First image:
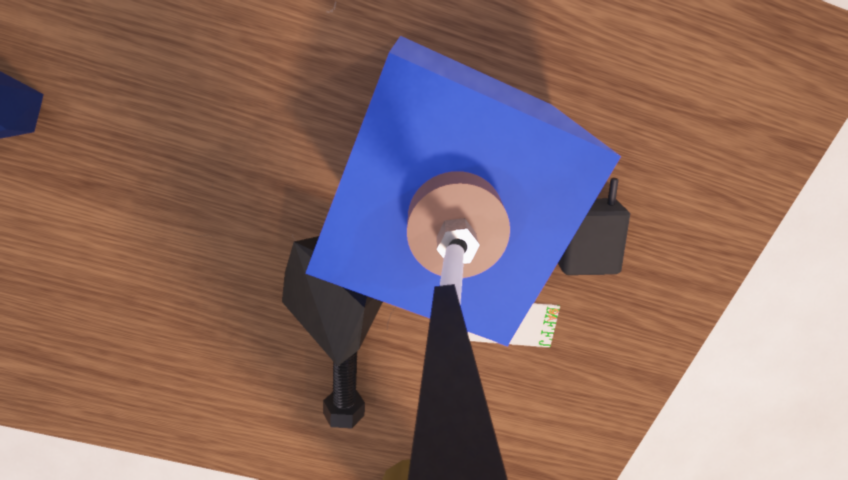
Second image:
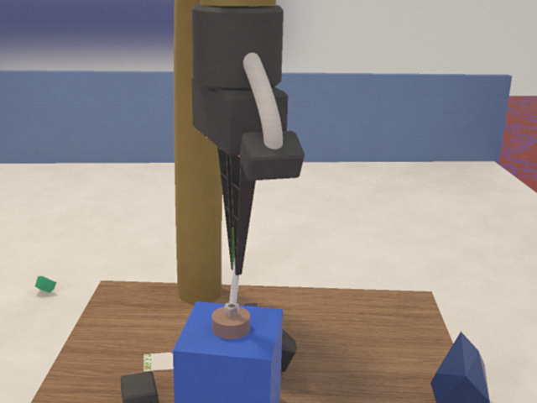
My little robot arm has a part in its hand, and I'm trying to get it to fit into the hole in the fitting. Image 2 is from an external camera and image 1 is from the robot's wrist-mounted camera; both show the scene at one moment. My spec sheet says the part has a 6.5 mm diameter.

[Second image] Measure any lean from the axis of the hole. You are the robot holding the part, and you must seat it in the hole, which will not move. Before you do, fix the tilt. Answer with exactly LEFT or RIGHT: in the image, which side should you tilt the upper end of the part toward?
LEFT
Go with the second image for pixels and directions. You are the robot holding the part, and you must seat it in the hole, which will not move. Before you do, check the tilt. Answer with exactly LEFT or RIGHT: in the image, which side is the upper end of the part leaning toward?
RIGHT
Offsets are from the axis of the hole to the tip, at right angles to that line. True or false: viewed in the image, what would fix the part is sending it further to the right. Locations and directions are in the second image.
False
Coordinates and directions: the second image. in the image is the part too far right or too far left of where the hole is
too far right
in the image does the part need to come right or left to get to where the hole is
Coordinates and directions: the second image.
left
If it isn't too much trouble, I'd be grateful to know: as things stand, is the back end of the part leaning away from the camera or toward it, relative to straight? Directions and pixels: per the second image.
Away
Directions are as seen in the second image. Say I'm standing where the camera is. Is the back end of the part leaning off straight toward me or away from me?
Away
